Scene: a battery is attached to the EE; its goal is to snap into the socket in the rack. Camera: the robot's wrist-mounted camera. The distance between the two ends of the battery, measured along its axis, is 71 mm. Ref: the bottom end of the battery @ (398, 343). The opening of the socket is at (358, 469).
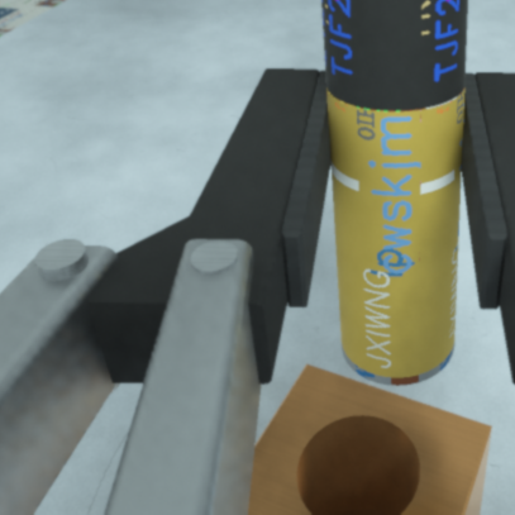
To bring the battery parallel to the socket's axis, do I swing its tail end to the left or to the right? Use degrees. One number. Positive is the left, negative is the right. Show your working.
Tip at (398, 343)
50 mm back along its center line: (395, 95)
If it were straight, that would be at (403, 108)
The difference has a component of 6.6 px to the left
At about 6.65 px/mm, that's 6.6 / 6.65 = 1.0 mm
Its tail end leans asin(1.0 / 50) = 1° that way, so its tip points to the right
Answer: -1
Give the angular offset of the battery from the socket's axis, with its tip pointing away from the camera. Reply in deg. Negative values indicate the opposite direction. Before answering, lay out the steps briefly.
If it were straight, the battery would be seen about 42° from end-on
It's seen about 46° from end-on
Its tail end leans 46 - 42 = 4° further from the camera, so its tip points nearer to the camera
Answer: -4
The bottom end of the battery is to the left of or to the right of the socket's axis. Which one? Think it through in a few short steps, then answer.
Tip at (398, 343), socket at (358, 469)
Gap along the axis ≈ 18.7 mm
Pushed straight in, it lands at (396, 408)
Its miss has a component of 37.9 px to the right
Scale that way ≈ 5.21 px/mm
Offset = 37.9 / 5.21 = 7.3 mm
Answer: right
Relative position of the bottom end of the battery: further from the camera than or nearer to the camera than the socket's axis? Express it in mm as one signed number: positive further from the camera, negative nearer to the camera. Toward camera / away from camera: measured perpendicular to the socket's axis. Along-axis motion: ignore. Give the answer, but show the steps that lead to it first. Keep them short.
Tip at (398, 343), socket at (358, 469)
Gap along the axis ≈ 18.7 mm
Pushed straight in, it lands at (396, 408)
Its miss has a component of 60.0 px further from the camera
Scale that way ≈ 4.71 px/mm
Offset = 60.0 / 4.71 = 12.7 mm
Answer: 12.7
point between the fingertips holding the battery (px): (396, 102)
